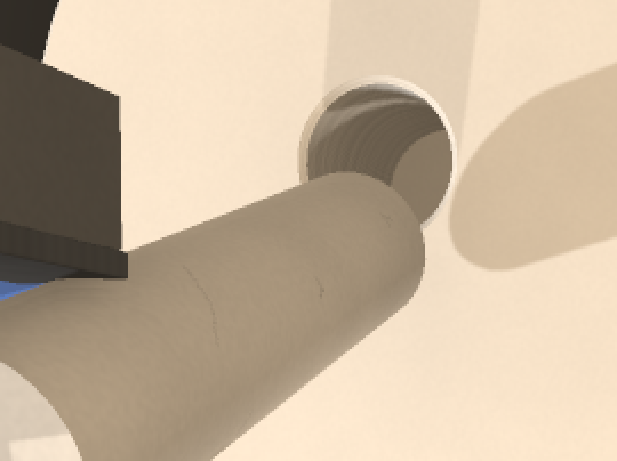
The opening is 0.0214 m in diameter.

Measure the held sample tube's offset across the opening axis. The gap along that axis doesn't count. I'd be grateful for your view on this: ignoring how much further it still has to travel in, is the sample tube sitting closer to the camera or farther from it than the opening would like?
closer
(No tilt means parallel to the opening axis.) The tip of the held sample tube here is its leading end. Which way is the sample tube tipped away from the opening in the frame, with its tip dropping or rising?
rising
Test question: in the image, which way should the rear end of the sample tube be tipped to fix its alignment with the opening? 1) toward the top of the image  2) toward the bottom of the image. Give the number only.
1
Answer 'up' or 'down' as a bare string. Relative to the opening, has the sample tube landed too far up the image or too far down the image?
down
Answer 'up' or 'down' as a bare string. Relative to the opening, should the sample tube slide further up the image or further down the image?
up
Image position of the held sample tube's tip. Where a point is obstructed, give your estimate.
(354, 247)
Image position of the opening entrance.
(376, 160)
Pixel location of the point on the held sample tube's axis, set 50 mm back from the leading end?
(183, 346)
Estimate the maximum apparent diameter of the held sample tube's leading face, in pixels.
140 px
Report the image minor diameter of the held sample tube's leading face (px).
125 px
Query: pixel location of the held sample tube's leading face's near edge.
(418, 267)
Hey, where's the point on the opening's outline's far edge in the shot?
(307, 138)
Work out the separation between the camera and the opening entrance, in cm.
18.2 cm
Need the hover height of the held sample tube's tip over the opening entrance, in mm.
10.2 mm
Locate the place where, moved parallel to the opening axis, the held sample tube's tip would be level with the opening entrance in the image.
(380, 253)
